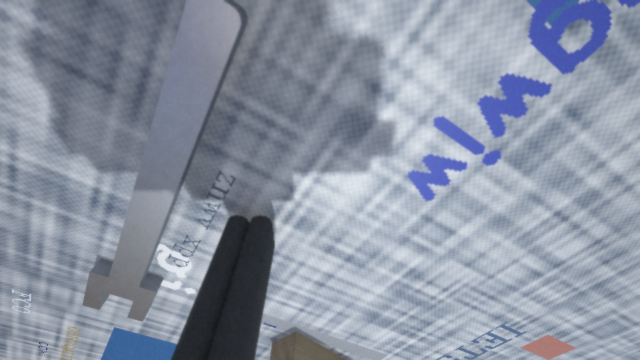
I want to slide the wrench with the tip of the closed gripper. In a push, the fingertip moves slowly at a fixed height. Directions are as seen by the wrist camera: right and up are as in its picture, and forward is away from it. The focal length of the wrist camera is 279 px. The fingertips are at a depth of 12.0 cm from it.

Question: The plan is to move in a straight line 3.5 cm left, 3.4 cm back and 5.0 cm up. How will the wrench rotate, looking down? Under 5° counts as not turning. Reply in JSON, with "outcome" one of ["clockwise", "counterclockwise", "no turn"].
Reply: {"outcome": "counterclockwise"}

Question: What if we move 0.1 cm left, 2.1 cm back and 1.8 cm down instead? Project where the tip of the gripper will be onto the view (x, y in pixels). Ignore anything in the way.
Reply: [235, 293]
